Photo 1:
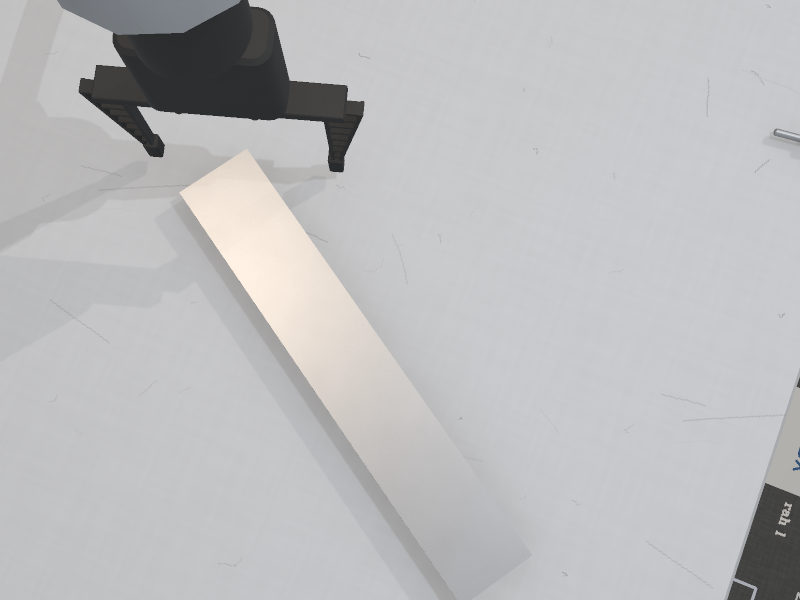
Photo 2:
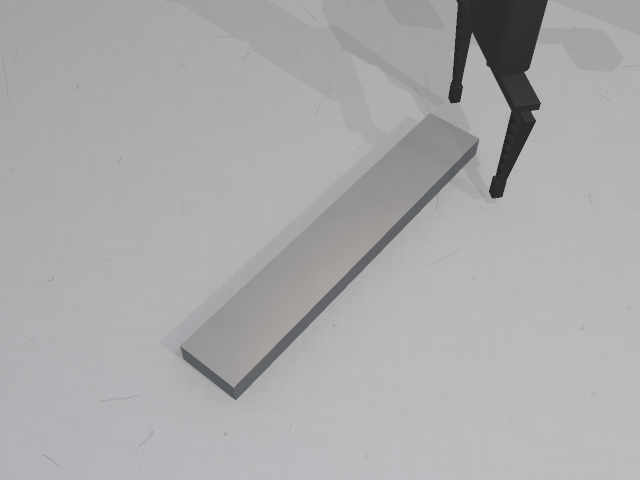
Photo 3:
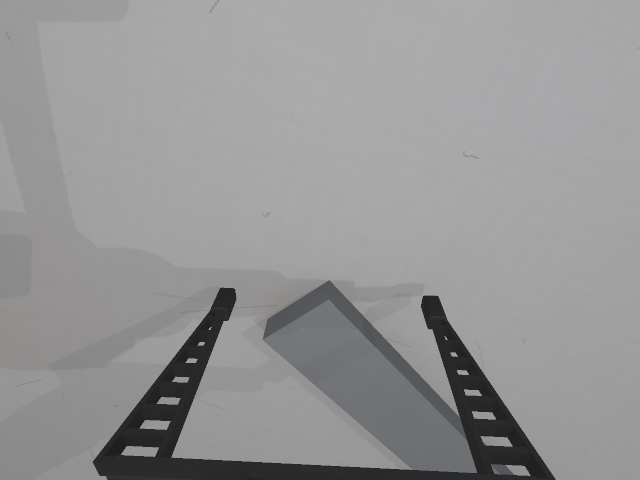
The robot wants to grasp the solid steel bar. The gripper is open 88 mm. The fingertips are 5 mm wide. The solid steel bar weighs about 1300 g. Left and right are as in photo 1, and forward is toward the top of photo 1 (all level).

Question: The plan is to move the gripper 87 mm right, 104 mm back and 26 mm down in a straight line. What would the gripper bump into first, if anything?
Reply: The solid steel bar
